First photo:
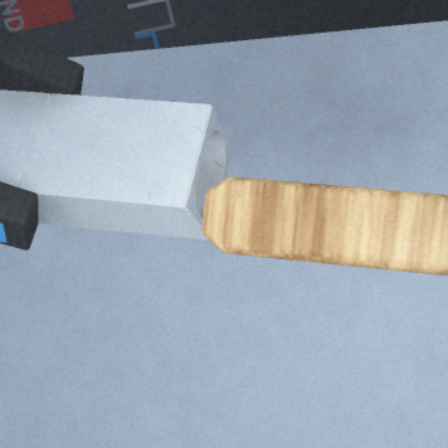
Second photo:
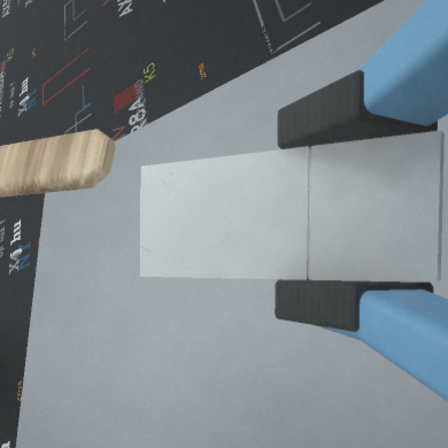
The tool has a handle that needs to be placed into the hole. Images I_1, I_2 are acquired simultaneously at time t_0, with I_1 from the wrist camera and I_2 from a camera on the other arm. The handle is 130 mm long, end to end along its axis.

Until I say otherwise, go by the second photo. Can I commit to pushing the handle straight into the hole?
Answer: No. Roll the handle 18° clockwise, as seen from its tail end. Move the handle 16.0 mm toward the bottom of the picture and 7.3 mm away from the viewer. Then slide it straight in.

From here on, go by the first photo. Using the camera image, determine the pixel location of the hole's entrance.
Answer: (211, 174)

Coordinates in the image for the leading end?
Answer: (206, 213)

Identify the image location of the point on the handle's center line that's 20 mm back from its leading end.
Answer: (312, 223)

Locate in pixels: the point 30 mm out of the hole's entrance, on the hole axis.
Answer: (348, 186)

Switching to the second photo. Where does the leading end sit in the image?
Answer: (109, 156)

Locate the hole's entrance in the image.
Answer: (156, 224)

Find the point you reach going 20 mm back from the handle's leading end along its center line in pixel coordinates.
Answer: (41, 165)

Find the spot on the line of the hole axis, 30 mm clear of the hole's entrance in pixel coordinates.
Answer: (58, 229)

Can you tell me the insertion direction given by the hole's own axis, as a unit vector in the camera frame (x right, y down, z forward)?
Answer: [0.88, 0.02, -0.47]

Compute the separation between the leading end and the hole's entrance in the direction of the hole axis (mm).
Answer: 6.0

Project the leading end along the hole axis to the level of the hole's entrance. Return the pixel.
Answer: (132, 153)

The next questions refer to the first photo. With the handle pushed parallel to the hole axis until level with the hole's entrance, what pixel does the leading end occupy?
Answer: (175, 210)
